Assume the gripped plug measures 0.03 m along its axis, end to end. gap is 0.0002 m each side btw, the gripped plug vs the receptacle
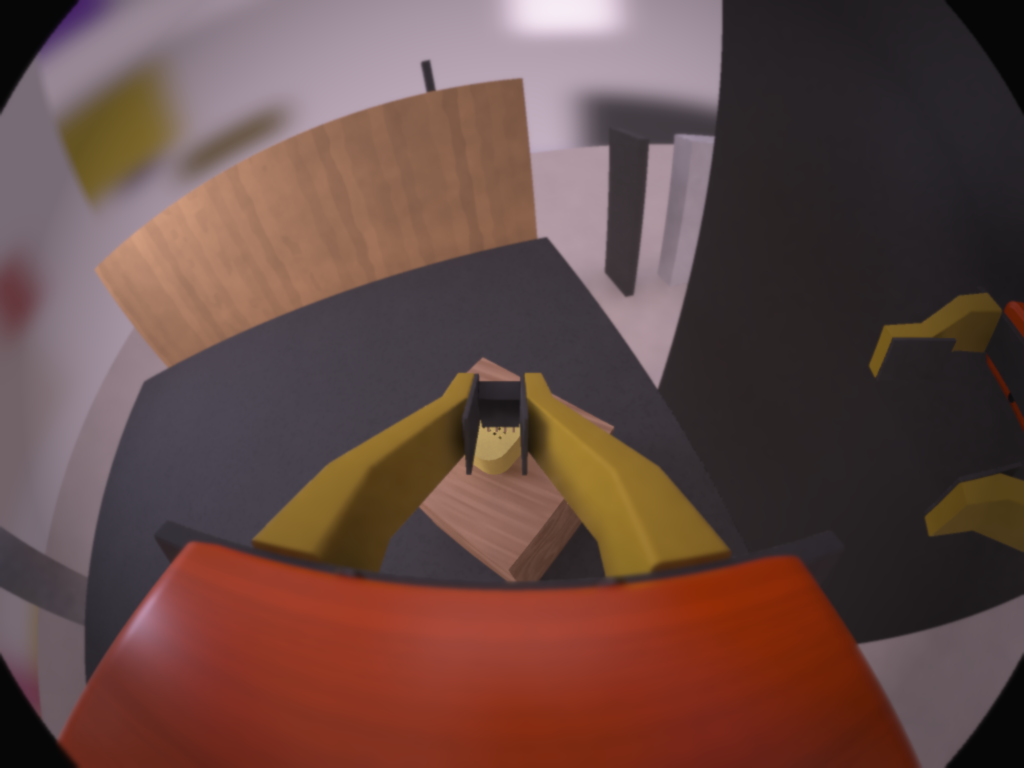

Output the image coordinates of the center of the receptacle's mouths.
[494, 429]
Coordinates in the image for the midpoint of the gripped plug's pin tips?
[501, 427]
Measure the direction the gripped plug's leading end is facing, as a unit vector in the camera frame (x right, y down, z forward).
[0.00, 0.55, 0.83]
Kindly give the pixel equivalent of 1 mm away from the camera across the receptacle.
1.7
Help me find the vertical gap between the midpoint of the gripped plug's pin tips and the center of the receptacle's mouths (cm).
1.74 cm
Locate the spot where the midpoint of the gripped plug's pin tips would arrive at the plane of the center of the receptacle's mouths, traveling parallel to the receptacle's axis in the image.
[506, 447]
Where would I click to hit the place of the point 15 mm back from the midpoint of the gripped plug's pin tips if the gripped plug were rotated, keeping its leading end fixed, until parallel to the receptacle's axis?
[496, 407]
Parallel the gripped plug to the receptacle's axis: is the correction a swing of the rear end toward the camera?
No
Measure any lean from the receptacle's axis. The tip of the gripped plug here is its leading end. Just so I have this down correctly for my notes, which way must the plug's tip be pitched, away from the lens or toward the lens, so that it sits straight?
Toward
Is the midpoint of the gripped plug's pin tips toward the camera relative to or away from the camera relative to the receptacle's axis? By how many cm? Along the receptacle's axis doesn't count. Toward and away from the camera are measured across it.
Toward, 1.13 cm
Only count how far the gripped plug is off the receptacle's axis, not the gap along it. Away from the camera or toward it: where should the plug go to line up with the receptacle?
Away from it
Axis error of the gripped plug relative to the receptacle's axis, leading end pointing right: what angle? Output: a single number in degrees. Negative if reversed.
-5
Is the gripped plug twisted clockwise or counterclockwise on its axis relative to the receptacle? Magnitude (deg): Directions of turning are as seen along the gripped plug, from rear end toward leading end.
Counterclockwise, 38 degrees
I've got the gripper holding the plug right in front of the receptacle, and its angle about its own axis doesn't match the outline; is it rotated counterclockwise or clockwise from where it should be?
It's rotated 38° counterclockwise from where it should be.
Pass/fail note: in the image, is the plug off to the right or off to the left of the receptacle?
Off to the right
